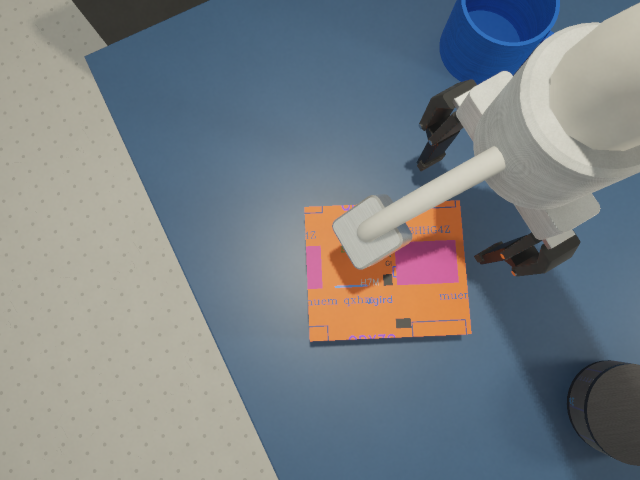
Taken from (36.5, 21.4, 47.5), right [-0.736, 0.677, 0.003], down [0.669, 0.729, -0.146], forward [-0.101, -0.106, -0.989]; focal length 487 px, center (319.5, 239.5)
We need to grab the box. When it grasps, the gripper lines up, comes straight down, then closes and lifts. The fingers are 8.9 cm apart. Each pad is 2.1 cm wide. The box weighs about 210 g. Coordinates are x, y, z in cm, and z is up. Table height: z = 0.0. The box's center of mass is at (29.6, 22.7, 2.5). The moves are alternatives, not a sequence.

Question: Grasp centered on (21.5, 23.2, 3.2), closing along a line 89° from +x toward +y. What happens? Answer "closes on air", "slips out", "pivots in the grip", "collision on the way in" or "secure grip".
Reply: slips out

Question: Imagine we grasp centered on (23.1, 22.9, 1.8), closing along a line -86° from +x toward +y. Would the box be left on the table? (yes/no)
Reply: yes
